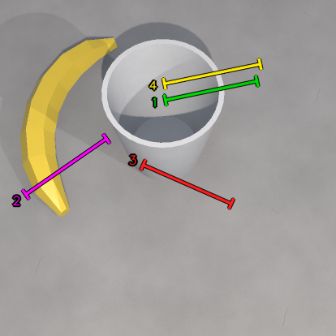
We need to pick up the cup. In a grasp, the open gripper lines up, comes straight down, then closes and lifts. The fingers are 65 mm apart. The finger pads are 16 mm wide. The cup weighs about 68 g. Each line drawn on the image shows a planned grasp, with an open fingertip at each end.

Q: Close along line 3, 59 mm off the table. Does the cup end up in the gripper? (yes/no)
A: no
